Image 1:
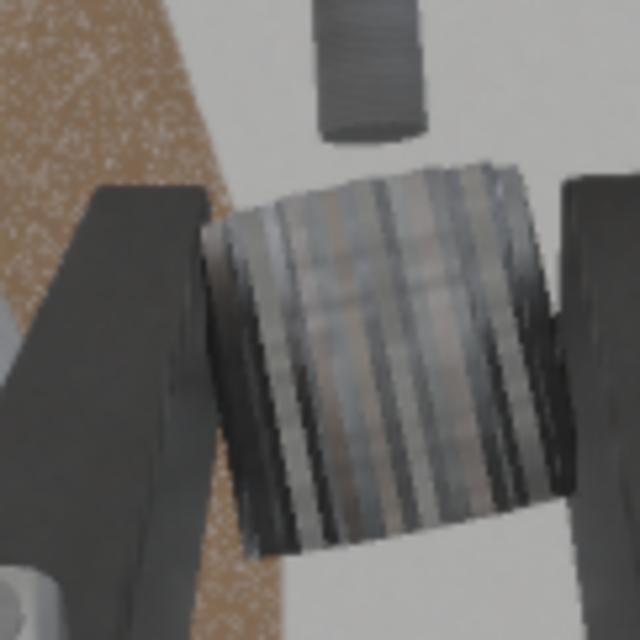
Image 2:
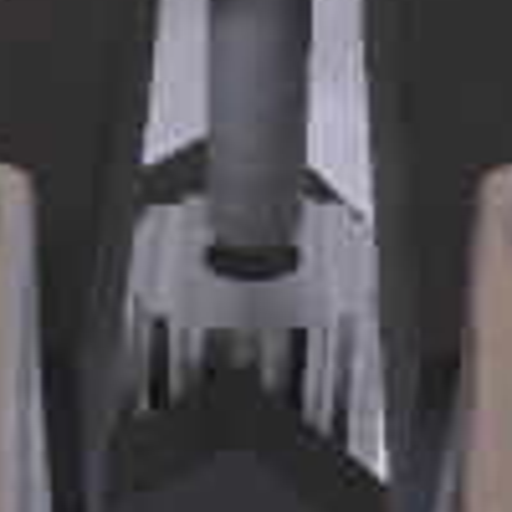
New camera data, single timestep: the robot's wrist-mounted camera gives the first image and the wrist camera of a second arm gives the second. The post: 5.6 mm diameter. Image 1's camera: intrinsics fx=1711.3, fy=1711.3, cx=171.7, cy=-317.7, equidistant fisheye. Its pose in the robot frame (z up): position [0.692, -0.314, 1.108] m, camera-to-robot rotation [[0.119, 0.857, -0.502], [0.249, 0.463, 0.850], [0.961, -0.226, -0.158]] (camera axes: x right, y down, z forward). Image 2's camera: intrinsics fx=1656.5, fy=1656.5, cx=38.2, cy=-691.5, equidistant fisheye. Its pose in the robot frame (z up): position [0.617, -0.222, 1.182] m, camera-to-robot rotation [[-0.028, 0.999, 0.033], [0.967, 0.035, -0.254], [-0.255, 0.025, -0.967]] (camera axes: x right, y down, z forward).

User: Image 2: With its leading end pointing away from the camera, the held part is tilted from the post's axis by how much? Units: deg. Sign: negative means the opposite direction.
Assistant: 8

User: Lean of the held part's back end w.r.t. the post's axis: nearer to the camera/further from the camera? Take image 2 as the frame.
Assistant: Nearer

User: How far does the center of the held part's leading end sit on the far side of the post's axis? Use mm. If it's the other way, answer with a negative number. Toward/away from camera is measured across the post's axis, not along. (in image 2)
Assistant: 1.1

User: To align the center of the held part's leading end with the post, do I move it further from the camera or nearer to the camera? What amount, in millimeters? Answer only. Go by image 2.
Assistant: 1.1 mm nearer

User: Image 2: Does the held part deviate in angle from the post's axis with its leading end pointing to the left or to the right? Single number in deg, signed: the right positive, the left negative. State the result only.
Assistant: 0
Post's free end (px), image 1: (373, 134)
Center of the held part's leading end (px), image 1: (355, 209)
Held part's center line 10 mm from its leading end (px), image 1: (394, 402)
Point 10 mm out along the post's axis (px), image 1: (385, 328)
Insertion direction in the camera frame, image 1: [-0.03, -0.89, 0.45]
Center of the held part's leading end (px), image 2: (251, 256)
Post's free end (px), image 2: (255, 219)
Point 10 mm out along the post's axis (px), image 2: (250, 341)
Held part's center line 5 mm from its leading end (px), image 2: (248, 323)
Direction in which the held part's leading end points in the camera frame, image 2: [-0.01, -1.00, 0.01]
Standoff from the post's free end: 3.9 mm
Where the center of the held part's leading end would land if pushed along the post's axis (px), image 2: (252, 207)
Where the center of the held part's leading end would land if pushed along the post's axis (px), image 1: (351, 135)
